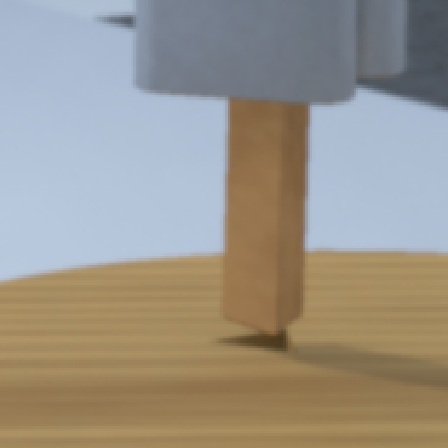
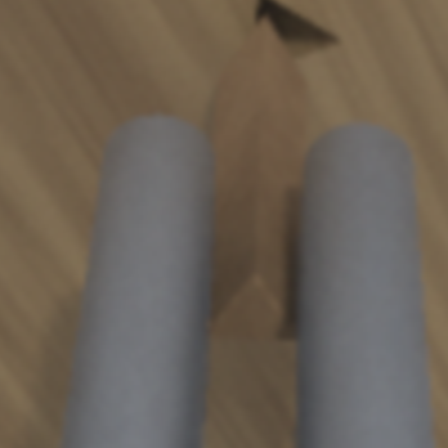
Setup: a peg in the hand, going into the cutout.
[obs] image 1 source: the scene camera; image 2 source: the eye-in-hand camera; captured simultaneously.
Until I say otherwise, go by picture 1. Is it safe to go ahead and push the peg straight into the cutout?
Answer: No. Turn the peg 27.2° counterclockwise, as seen from its rear end. Shift the peg 1.8 mm to the far side. Then slide it straight in.
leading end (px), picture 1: (266, 325)
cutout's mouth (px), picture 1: (264, 340)
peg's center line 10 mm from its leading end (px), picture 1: (270, 214)
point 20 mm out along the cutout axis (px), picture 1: (268, 120)
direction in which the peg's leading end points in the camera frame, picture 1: [-0.02, 0.99, 0.16]
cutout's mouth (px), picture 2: (284, 36)
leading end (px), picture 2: (263, 56)
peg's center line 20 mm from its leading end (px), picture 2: (257, 210)
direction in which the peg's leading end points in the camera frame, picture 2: [-0.02, -0.65, 0.76]
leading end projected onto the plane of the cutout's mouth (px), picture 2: (263, 43)
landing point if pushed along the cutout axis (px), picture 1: (266, 346)
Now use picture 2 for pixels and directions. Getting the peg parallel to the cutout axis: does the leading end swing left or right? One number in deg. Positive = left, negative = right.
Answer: 0.2
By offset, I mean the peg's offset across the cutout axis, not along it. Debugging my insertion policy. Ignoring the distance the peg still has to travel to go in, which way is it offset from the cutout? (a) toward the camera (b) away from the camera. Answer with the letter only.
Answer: b
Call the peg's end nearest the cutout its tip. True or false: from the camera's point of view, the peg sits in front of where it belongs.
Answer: False
